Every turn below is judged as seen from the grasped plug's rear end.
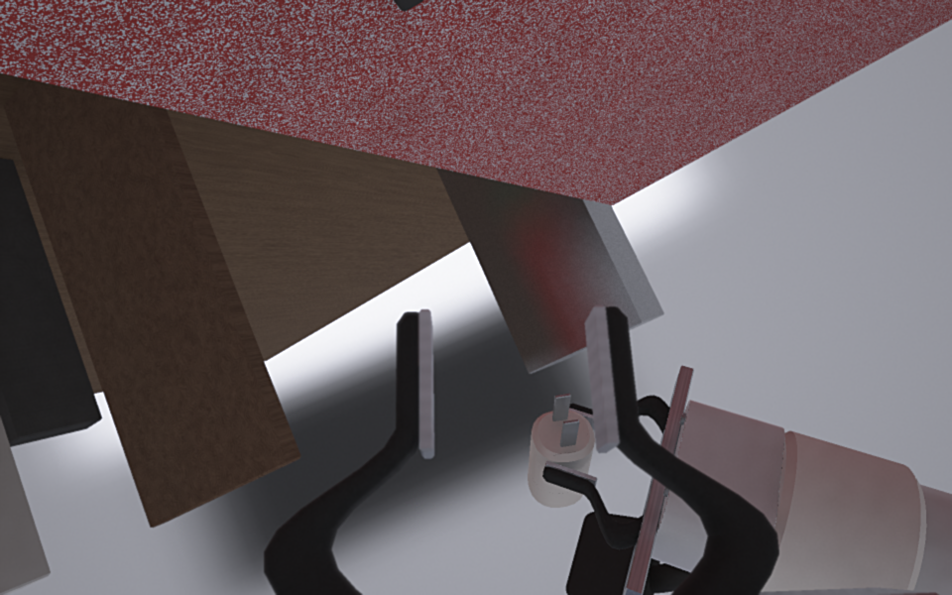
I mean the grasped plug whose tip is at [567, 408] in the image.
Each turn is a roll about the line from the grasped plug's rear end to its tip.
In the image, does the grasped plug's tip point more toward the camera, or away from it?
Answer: Toward

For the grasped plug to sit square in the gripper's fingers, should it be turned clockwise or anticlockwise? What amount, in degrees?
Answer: 32° anticlockwise
